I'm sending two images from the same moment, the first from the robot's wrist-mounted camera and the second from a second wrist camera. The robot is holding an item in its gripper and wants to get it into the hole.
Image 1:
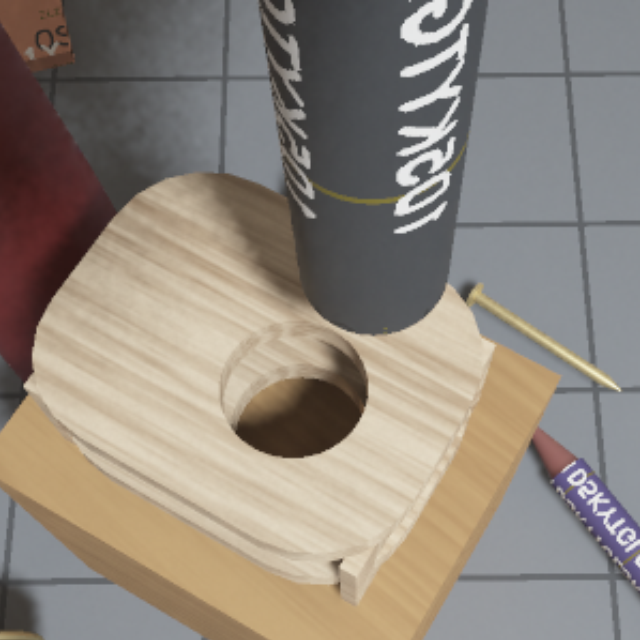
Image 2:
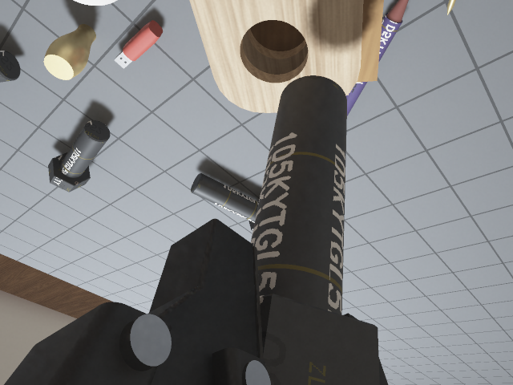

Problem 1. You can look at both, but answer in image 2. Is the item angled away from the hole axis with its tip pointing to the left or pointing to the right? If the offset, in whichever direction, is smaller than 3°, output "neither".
neither
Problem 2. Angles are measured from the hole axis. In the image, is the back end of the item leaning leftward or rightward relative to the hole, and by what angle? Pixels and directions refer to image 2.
Leftward, 1.9°
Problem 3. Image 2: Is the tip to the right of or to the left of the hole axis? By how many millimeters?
Right, 14.3 mm
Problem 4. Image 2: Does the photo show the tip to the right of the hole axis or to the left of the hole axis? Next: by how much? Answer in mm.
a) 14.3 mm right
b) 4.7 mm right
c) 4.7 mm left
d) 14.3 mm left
a
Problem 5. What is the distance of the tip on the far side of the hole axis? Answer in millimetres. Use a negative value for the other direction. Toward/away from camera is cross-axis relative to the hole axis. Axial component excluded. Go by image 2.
+2.9
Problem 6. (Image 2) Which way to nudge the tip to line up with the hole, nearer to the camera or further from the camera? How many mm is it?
Nearer, 2.9 mm
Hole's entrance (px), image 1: x=293, y=388
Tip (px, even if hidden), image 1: x=373, y=270
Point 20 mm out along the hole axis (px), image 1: x=284, y=325
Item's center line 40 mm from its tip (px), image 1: x=373, y=58
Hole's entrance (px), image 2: x=273, y=53
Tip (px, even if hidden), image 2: x=313, y=102
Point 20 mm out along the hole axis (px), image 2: x=266, y=90
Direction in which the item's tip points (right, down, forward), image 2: [0.17, -0.78, 0.60]
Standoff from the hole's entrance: 19.3 mm
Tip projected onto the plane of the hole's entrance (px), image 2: x=315, y=66
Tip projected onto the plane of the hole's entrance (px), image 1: x=371, y=337
